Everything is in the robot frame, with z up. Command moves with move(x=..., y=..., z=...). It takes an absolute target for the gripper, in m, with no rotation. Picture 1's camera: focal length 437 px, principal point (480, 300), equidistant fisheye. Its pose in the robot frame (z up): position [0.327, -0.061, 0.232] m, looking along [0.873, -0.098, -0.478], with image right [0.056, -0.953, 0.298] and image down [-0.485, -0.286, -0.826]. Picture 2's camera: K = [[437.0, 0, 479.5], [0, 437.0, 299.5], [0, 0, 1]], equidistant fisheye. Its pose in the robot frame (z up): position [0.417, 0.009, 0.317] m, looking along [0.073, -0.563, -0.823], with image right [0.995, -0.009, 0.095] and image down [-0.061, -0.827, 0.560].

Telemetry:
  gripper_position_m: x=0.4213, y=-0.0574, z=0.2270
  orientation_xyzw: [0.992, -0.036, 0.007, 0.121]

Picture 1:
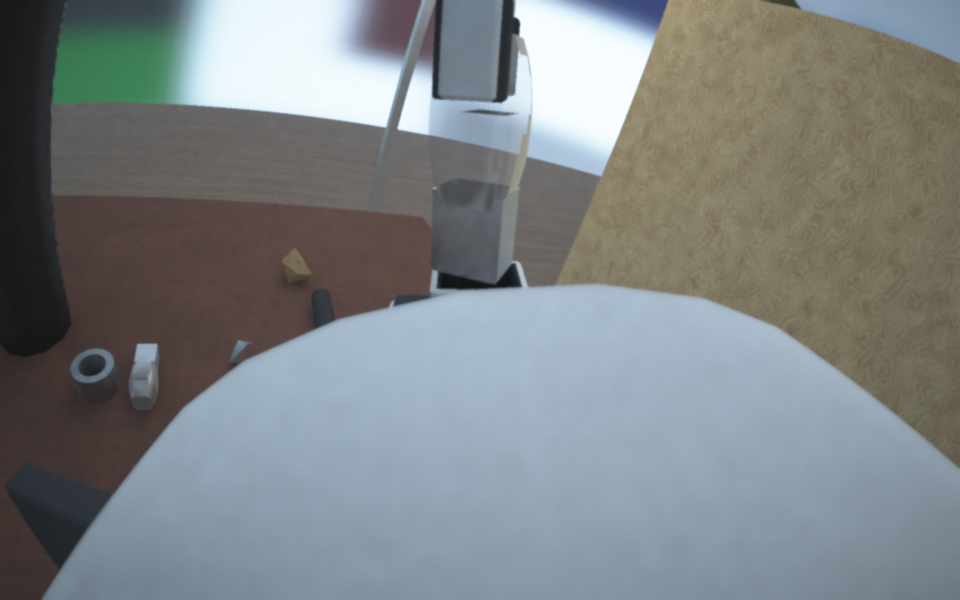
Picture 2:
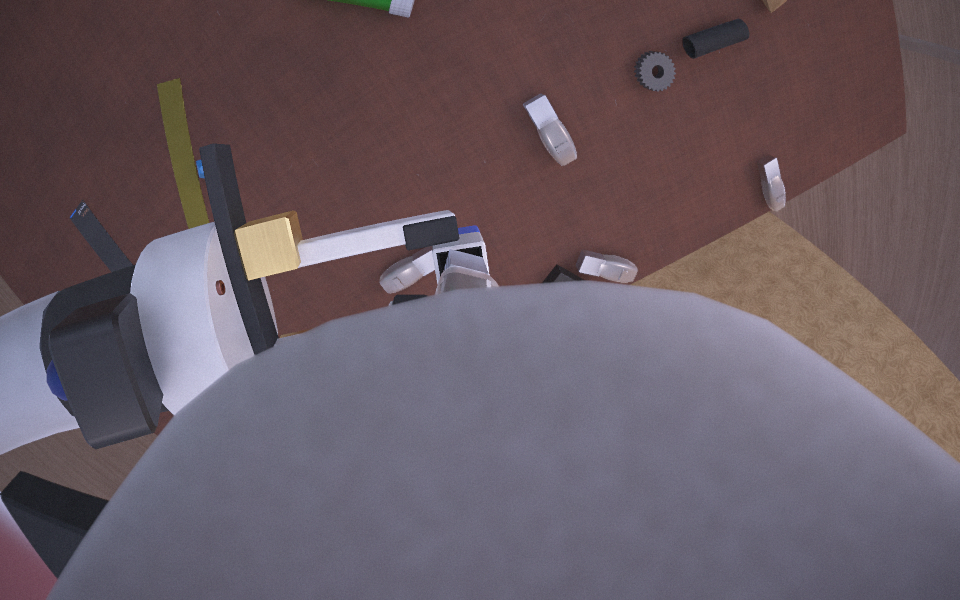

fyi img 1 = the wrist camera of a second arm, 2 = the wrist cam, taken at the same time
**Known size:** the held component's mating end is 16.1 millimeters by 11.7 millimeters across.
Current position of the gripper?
x=0.4213, y=-0.0574, z=0.2270
